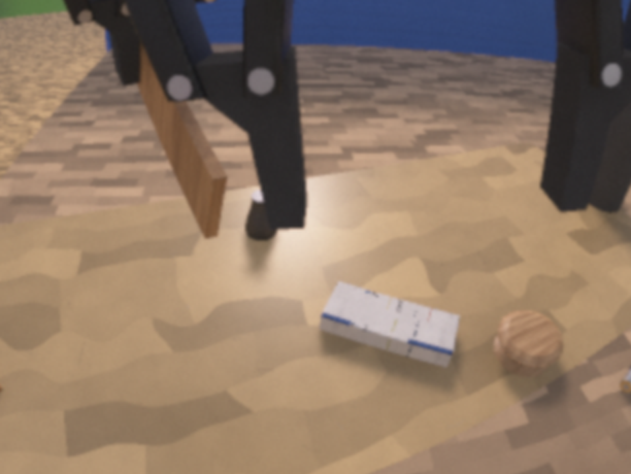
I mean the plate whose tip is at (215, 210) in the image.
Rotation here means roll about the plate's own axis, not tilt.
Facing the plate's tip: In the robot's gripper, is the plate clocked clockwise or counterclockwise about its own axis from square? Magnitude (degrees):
Clockwise, 5°
